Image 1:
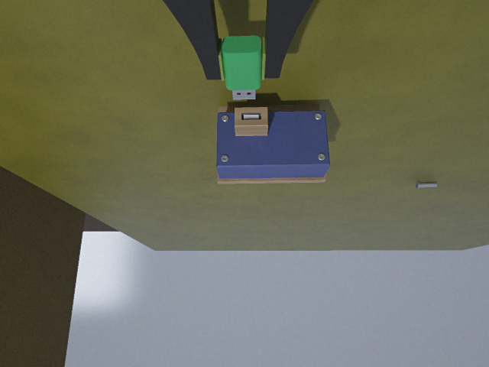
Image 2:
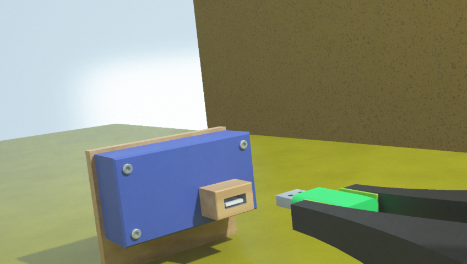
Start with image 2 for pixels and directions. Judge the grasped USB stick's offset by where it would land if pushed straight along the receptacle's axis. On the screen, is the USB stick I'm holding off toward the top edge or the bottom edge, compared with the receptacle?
top
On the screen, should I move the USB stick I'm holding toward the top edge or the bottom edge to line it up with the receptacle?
bottom
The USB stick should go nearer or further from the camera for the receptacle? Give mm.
Nearer, 1.0 mm.
